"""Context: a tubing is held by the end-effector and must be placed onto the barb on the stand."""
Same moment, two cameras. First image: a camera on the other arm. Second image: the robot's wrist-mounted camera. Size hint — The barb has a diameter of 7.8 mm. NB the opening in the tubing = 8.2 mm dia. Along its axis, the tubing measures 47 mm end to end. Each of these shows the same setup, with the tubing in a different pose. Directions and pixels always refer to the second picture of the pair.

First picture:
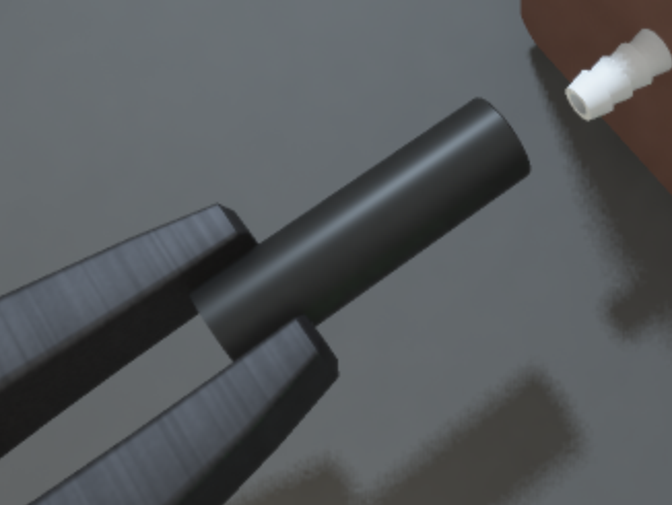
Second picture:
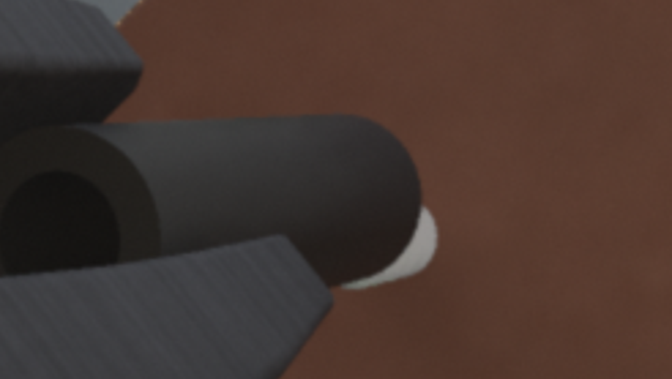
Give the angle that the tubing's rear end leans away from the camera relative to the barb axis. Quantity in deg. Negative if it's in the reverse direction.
0
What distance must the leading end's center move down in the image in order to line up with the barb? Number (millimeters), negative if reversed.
4.1
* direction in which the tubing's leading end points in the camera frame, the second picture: [0.36, 0.00, 0.93]
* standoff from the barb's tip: 14.9 mm

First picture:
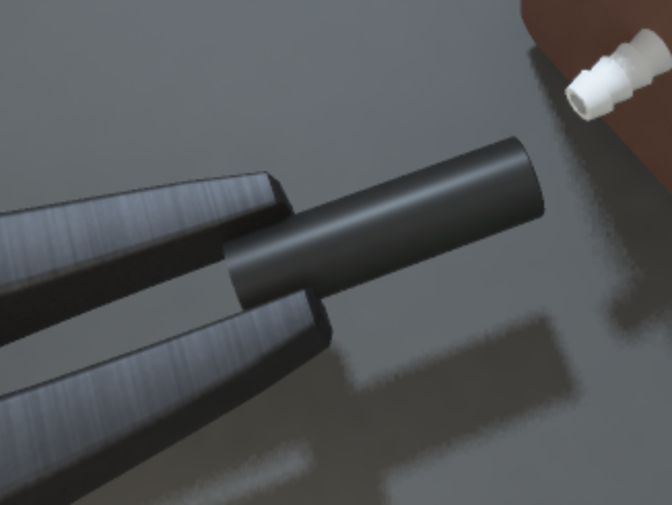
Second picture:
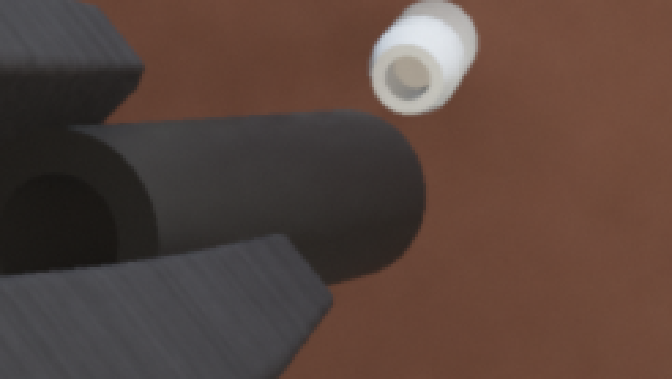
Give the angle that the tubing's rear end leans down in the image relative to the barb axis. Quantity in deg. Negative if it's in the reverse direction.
-11
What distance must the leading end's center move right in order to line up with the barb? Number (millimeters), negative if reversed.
3.0
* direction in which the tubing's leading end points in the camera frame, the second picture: [0.37, -0.01, 0.93]
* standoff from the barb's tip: 11.6 mm
